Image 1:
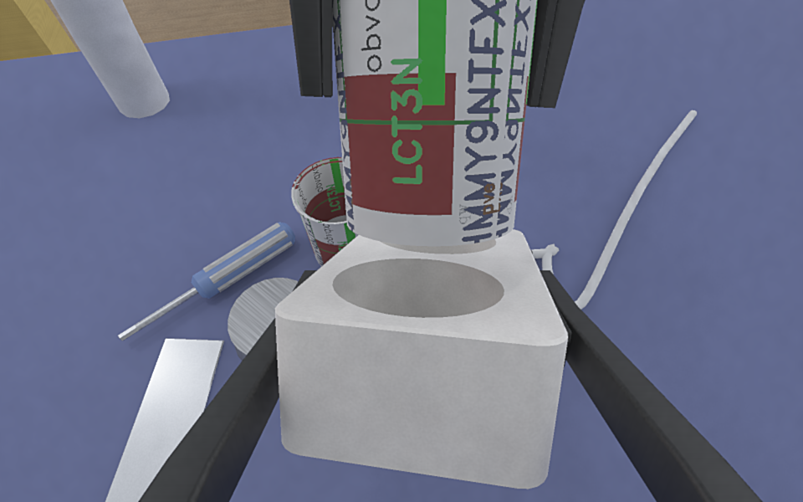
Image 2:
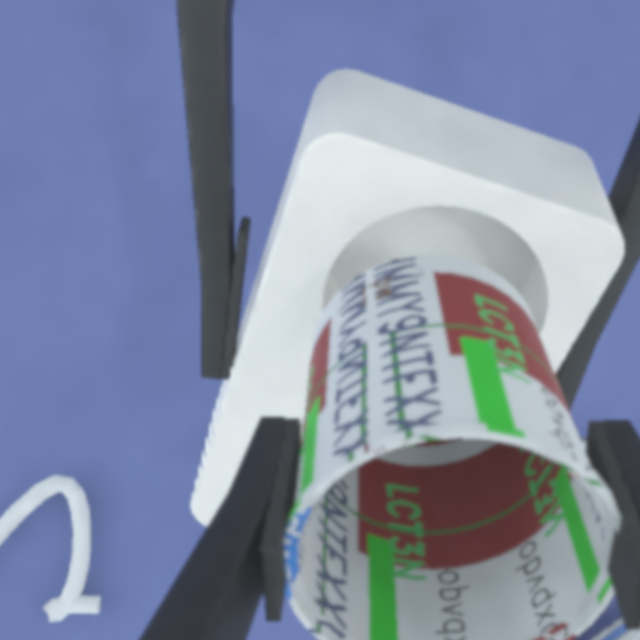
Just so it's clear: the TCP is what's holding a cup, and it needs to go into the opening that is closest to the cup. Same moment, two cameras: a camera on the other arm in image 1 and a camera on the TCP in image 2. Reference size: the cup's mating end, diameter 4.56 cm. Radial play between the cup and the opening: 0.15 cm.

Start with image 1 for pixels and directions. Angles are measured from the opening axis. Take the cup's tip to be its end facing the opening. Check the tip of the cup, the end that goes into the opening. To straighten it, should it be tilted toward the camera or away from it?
Toward the camera
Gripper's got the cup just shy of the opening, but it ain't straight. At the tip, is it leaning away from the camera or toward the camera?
Away
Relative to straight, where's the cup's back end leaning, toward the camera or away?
It's leaning toward the camera.
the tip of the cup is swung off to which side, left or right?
right
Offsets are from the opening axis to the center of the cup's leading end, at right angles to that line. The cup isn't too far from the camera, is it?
Yes, it is.
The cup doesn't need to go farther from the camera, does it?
No, it doesn't.
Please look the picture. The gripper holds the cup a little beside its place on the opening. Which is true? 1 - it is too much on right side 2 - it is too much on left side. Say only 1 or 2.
1
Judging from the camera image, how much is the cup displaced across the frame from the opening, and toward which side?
2 mm toward the right
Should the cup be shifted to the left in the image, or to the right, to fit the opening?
It should be shifted to the left.
